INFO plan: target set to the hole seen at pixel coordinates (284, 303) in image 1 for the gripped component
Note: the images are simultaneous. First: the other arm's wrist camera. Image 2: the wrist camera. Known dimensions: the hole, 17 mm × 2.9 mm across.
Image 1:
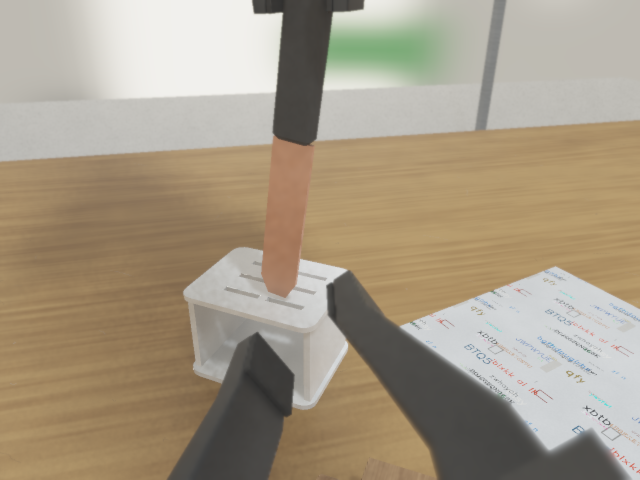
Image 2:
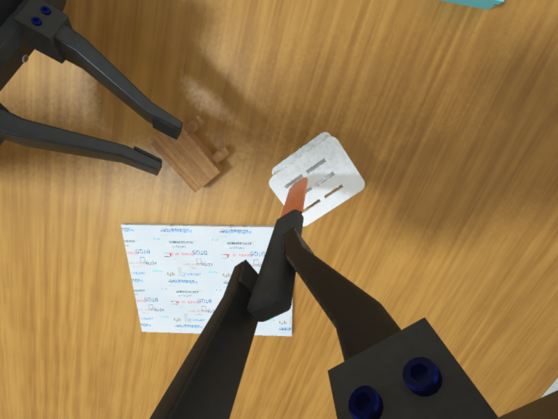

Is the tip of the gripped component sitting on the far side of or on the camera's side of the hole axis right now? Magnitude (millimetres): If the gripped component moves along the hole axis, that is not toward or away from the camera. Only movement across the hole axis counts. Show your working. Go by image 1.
Image 1: tip at (277, 294), hole at (284, 303)
Image 2: tip at (299, 180), hole at (293, 181)
Let g be the gap along the axis, d the offset away from image 1's camera, and s the offset to the right in image 1
s ≈ -3.2 mm
In image 1 it looks 3.9 mm out along the axis: 0.83 g + 0.56 d = 3.9
In image 2 it looks 4.5 mm across the axis (right is positive): 0.87 d - 0.49 s = 4.5
Solving: g = 2.4 mm, d = 3.4 mm
Answer: 3.4 mm to the far side
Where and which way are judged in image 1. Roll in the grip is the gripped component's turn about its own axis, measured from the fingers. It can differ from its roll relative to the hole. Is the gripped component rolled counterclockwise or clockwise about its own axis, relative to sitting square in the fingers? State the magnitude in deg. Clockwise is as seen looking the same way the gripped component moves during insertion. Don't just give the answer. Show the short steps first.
Across its tip, its midline runs from (268, 291) to (285, 297)
Square in the fingers, that would run from (268, 291) to (285, 297)
So it's rolled about 0°
Answer: 0 degrees
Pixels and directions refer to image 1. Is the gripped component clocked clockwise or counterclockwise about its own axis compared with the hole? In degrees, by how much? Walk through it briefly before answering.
Across its tip, its midline runs from (268, 291) to (285, 297)
Matched to the hole, that would run from (268, 291) to (285, 297)
So it's rolled about 0°
Answer: 0 degrees
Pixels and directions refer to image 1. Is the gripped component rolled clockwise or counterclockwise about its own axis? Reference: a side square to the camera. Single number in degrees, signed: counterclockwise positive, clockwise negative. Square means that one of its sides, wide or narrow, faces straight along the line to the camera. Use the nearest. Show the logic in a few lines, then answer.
Across its tip, its midline runs from (268, 291) to (285, 297)
Square to the camera, that would run from (267, 293) to (286, 295)
So it's rolled about 24° clockwise
Answer: -24
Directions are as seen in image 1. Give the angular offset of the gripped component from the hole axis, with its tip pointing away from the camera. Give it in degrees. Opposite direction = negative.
+3
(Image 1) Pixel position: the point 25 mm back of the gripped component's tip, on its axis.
(282, 244)
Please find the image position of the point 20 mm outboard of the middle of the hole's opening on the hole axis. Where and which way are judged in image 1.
(283, 262)
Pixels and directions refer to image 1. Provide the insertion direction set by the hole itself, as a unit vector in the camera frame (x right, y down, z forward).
[-0.01, 0.89, 0.46]
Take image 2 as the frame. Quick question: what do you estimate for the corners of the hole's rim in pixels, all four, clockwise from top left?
(283, 186), (301, 174), (303, 176), (286, 189)
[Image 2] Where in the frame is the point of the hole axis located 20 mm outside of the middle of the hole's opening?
(294, 188)
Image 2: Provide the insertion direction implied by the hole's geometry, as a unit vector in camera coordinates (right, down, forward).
[0.04, -0.34, 0.94]
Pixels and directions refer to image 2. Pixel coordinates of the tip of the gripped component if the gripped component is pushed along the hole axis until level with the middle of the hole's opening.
(299, 180)
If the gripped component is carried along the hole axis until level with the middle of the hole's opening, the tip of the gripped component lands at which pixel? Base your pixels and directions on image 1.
(277, 299)
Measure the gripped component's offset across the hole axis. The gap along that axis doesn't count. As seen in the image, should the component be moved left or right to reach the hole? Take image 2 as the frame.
Left
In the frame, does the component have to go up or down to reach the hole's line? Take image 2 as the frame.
It has to go down in the frame.
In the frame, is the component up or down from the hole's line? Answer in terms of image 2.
It's up from the line in the frame.
